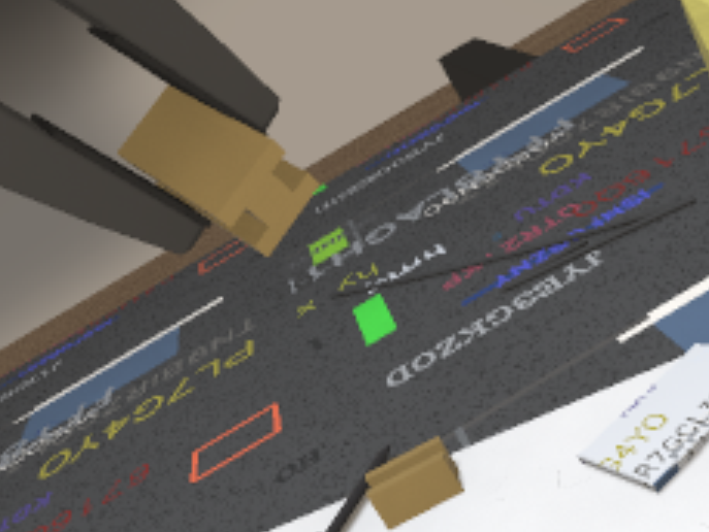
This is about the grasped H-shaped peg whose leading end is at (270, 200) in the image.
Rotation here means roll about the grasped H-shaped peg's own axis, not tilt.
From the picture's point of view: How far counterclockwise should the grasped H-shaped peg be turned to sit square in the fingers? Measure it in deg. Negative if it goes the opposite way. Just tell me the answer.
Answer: +6
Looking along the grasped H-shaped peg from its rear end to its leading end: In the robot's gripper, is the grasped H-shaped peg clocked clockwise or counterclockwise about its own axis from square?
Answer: Counterclockwise
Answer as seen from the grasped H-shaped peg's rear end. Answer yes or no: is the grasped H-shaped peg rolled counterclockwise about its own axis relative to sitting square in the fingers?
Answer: Yes
